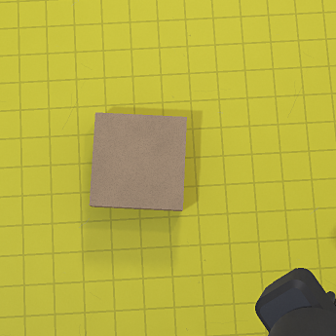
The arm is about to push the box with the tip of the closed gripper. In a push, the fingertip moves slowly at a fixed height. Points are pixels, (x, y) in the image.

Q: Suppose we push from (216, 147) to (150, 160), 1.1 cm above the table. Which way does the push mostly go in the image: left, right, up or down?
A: left

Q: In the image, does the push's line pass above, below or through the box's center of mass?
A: Through it

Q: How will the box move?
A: It slides along with almost no turn.
